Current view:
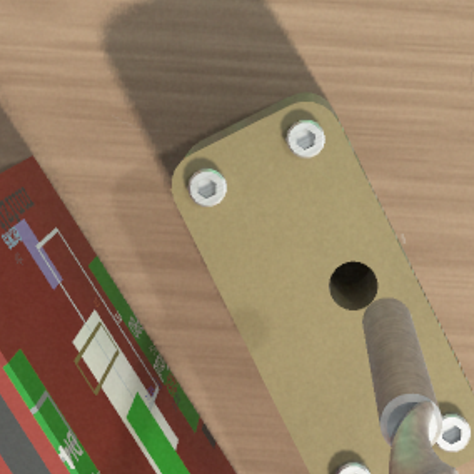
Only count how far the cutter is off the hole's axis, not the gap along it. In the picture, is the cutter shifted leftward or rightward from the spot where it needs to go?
It's shifted rightward.

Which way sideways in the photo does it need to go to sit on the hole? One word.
left

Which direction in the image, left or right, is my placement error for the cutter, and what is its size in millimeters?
Right, 2.8 mm

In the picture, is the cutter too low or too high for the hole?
It's too high in the picture.

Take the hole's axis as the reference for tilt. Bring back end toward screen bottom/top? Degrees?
Toward screen top, 4°
